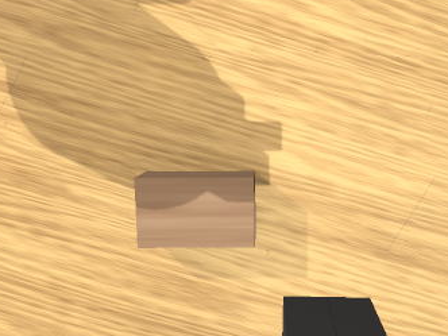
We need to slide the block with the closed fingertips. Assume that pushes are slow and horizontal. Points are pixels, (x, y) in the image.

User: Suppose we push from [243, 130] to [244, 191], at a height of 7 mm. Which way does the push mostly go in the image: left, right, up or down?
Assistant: down

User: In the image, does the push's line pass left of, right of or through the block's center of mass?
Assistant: Right of it

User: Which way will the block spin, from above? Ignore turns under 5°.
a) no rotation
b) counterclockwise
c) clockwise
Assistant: c
